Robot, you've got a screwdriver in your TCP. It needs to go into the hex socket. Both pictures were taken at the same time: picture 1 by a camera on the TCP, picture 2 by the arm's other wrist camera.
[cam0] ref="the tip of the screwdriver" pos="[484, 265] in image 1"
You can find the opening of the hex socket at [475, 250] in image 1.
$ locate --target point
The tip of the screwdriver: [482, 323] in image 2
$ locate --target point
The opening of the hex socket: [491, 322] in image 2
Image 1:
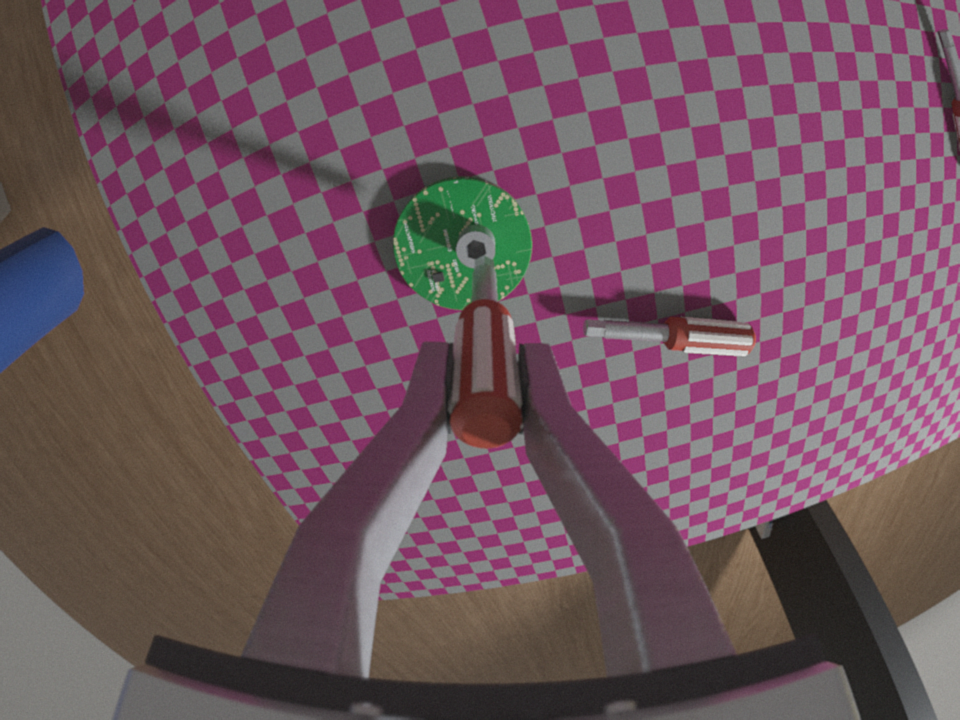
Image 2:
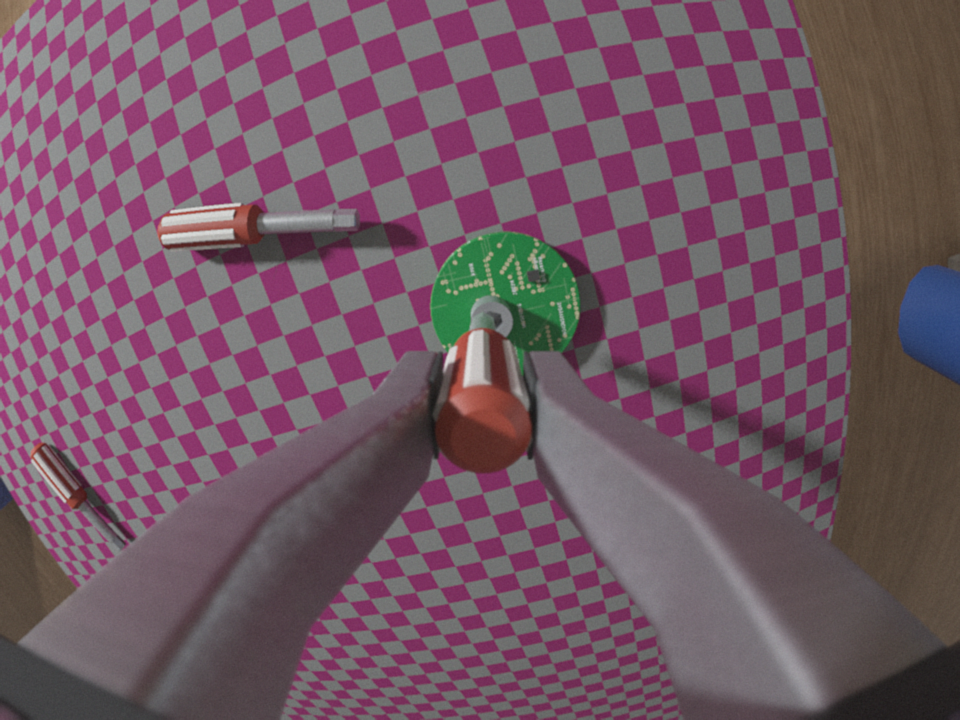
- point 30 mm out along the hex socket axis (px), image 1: [474, 274]
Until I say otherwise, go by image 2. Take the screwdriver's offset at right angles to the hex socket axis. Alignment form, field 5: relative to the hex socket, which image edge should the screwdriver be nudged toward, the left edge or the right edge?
Right edge
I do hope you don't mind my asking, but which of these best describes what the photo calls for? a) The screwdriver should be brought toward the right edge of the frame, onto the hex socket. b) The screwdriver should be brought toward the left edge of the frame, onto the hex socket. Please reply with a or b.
a
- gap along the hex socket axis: 11.6 mm
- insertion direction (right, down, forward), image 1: [0.01, -0.52, 0.86]
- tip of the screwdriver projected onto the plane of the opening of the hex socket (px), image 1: [484, 256]
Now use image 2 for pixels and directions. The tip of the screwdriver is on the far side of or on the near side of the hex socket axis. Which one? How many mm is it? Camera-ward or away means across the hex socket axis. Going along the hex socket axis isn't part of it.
near side, 3.0 mm
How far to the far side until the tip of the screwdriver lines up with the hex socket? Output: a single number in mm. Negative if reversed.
+3.0
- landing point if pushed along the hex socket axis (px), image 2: [482, 315]
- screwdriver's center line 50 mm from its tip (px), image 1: [485, 326]
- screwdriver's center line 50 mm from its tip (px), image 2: [483, 360]
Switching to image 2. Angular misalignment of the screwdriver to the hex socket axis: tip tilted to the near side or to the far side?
far side
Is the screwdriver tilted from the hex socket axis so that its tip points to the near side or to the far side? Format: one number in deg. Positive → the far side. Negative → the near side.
+4
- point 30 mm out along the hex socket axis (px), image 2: [494, 345]
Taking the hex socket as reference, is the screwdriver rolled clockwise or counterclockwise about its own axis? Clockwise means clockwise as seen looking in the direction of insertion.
clockwise
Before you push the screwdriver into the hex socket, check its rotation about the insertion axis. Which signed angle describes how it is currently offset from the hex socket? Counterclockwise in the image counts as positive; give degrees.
-13°
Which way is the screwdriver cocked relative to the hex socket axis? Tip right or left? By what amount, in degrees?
0 deg
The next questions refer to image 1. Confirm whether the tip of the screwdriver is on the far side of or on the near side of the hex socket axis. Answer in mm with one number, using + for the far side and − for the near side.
+2.7
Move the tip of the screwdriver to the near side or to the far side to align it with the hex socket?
near side
